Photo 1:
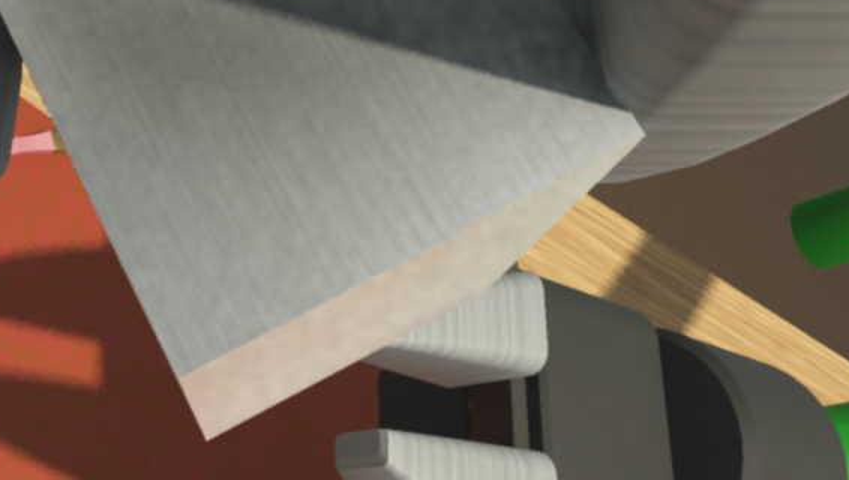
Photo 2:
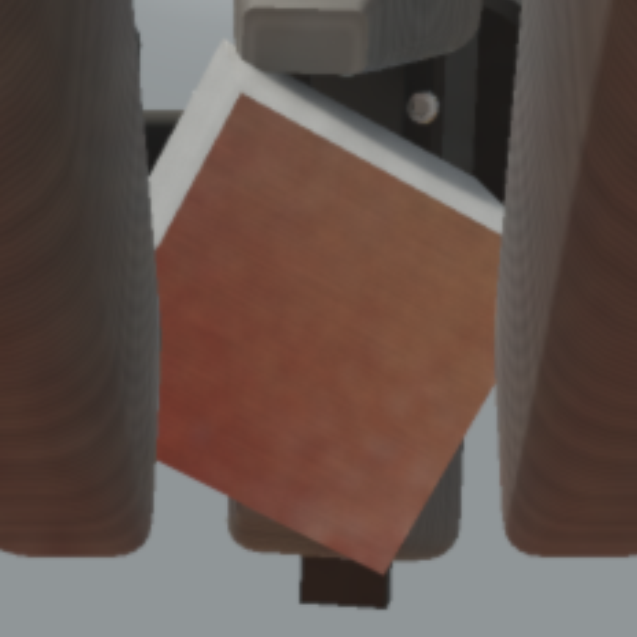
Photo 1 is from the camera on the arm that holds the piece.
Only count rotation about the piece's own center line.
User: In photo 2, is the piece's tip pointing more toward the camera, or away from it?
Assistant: toward

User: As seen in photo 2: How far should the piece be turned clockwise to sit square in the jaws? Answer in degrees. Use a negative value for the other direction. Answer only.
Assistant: -27.6
